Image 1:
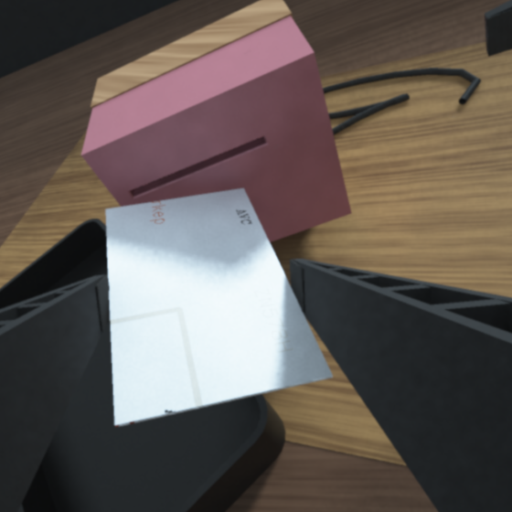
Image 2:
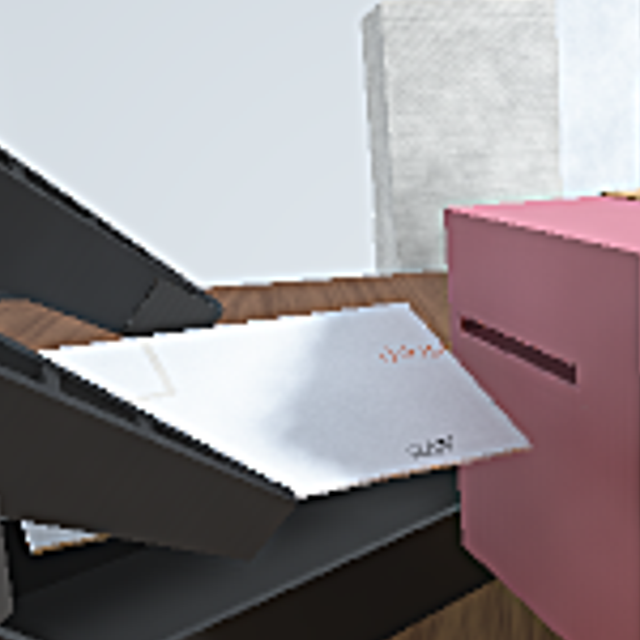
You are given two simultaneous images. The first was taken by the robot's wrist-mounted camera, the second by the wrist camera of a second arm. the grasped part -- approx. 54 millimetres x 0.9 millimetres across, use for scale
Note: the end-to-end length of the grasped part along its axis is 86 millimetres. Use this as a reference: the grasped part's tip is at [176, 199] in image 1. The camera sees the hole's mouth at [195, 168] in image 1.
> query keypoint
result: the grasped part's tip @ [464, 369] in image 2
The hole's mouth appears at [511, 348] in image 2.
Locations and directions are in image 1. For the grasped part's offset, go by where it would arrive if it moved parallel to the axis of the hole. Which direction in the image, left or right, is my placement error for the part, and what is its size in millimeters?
Left, 8.3 mm
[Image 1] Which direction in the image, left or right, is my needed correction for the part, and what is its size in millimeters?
Right, 8.3 mm
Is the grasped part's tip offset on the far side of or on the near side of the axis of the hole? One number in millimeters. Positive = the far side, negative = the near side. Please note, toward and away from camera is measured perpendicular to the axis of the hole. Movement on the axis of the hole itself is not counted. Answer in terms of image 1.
+9.6
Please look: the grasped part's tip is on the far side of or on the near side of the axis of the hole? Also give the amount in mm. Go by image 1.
9.6 mm to the far side
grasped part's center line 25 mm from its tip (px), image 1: [186, 240]
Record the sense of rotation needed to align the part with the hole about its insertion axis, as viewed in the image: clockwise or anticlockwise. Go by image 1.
anticlockwise
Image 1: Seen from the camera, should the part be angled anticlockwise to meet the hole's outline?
Yes
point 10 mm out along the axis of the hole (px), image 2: [461, 354]
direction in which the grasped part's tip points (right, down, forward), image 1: [-0.22, -0.67, 0.71]
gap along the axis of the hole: 5.7 mm
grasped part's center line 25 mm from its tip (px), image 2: [345, 389]
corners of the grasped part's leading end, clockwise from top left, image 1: [109, 208], [240, 188], [240, 190], [109, 210]
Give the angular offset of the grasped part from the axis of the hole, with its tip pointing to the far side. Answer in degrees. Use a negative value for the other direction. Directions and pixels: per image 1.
+3.2
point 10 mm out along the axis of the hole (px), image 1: [197, 184]
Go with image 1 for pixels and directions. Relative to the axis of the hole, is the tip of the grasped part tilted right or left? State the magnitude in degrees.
7.4° left
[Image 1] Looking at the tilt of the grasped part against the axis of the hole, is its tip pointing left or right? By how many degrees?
7.4° left
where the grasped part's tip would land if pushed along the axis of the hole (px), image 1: [176, 190]
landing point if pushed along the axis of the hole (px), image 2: [491, 366]
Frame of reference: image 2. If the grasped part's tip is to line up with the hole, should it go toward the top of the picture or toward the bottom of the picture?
up
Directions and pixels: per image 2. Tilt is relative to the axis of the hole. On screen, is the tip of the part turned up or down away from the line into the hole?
up
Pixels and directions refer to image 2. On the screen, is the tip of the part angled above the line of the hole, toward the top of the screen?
Yes
